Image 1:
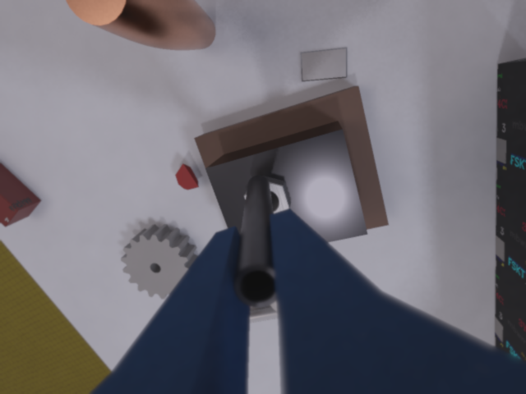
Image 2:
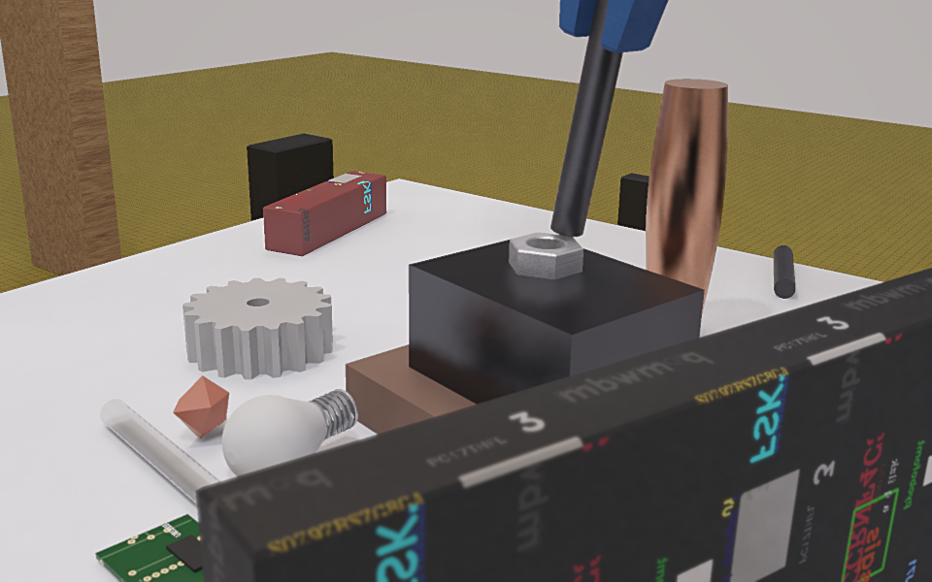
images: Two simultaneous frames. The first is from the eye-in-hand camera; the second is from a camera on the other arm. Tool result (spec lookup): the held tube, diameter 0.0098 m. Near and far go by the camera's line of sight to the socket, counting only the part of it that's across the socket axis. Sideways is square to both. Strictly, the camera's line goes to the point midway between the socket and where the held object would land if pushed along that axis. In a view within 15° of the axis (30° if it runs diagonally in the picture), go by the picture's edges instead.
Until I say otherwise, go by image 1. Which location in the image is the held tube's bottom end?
[258, 186]

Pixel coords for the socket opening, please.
[266, 202]

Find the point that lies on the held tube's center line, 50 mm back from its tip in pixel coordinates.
[258, 227]

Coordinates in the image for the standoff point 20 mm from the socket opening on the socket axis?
[259, 219]

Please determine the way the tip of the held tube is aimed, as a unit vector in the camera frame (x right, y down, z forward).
[-0.01, -0.27, 0.96]

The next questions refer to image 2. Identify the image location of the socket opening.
[546, 242]

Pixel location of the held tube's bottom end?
[566, 229]

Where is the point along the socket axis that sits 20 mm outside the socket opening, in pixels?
[549, 174]

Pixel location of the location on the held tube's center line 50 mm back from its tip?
[602, 61]

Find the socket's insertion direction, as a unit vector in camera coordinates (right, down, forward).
[-0.02, 0.94, 0.35]

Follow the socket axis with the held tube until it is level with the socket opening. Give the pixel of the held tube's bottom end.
[566, 236]

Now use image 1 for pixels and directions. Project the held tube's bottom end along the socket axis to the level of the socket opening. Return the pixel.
[259, 184]

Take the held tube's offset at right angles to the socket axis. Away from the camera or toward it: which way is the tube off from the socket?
toward

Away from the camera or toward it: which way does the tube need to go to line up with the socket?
away

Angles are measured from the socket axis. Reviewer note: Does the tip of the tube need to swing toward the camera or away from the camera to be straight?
The tip needs to swing 7.7° toward the camera.

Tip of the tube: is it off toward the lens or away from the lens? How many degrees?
Away from the lens, 7.7°

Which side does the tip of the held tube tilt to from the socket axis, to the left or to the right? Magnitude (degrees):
Left, 7.3°

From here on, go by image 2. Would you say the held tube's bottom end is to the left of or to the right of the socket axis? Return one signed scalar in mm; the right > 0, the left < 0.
6
